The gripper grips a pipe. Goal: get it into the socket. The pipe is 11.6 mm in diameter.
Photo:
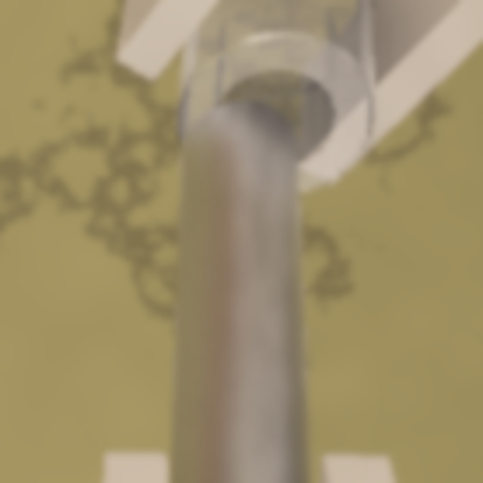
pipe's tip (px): (238, 151)
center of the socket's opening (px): (273, 122)
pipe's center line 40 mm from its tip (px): (239, 446)
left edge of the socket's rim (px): (213, 124)
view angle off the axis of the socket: 36 degrees
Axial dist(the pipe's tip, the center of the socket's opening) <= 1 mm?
yes
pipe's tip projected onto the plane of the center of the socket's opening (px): (238, 148)
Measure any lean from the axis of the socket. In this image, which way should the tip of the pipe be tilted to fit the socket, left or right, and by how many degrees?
Right, 2 degrees
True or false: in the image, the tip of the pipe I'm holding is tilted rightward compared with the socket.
False
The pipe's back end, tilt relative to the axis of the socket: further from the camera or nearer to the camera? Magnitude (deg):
nearer, 1 degree
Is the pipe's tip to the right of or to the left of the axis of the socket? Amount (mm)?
left, 3.3 mm
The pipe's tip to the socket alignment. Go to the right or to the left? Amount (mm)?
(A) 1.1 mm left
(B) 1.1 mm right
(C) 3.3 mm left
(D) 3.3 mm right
D
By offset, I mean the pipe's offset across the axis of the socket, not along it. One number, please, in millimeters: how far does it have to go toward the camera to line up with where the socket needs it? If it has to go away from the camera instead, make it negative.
+3.0 mm
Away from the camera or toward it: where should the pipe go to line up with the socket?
Toward it
